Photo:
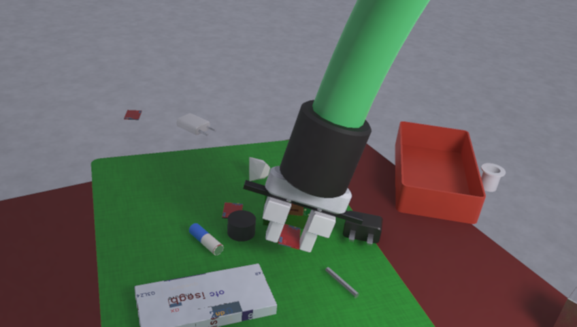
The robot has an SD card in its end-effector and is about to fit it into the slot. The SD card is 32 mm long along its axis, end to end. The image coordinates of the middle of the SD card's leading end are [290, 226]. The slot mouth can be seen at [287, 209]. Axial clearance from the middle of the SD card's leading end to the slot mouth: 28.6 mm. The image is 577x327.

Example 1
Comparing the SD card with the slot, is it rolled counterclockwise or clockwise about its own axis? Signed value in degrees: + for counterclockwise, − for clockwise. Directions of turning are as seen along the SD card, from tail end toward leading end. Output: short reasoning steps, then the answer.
Across its leading end, its midline runs from [280, 223] to [300, 228]
Matched to the slot, that would run from [279, 225] to [300, 227]
So it's rolled about 13° clockwise
Answer: -13
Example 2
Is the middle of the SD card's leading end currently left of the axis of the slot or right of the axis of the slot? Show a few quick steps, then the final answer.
Leading end at [290, 226], slot at [287, 209]
Gap along the axis ≈ 28.6 mm
Pushed straight in, it lands at [291, 210]
Its miss has a component of 3.4 px right
Scale that way ≈ 0.84 px/mm
Offset = 3.4 / 0.84 = 4.0 mm
Answer: Right
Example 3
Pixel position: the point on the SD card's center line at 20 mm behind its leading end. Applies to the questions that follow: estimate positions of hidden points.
[289, 238]
